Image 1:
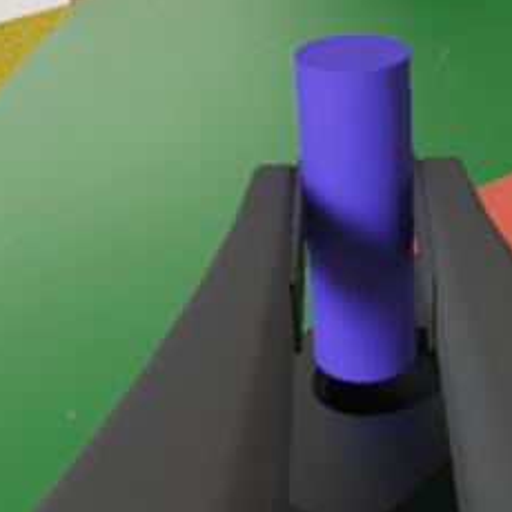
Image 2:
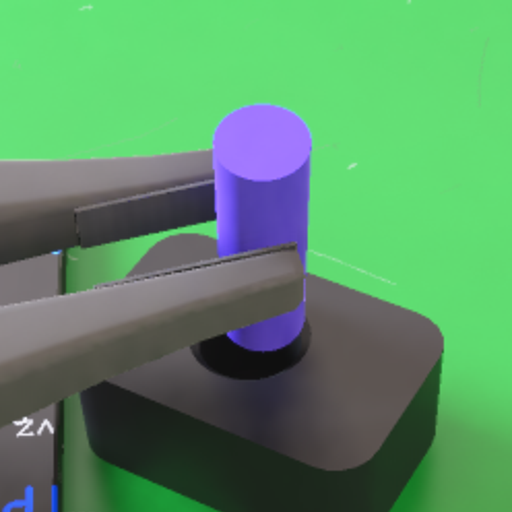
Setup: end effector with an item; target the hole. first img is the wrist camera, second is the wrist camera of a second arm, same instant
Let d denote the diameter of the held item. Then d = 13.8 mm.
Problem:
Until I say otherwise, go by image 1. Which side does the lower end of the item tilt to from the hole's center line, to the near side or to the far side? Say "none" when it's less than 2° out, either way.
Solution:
Far side
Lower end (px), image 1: (365, 351)
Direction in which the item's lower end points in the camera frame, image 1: [0.03, 0.88, 0.47]
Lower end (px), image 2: (262, 316)
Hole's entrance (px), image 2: (249, 335)
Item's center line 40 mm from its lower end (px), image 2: (262, 156)
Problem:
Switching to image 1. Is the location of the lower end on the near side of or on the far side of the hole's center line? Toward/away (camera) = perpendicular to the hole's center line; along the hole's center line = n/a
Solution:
Far side
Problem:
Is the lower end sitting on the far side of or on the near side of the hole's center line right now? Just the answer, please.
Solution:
Far side
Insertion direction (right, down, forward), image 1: [0.22, 0.87, 0.45]
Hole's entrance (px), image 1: (384, 368)
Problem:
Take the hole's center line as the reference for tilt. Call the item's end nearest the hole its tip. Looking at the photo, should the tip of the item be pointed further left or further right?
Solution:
It should be pointed further right.
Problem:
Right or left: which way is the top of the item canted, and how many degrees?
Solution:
Right, 10 degrees
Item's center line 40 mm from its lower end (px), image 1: (353, 75)
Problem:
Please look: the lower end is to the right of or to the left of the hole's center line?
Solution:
Left
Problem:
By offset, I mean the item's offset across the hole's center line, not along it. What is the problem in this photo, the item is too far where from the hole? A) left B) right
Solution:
A
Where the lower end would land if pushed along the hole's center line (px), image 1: (368, 360)
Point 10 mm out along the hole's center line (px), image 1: (368, 307)
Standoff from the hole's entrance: 0.14 cm
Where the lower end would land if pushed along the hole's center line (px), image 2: (263, 322)
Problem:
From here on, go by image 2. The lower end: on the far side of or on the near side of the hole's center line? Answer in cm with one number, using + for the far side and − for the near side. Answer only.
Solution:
+0.28
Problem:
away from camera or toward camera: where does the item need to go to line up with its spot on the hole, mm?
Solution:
toward camera, 2.8 mm
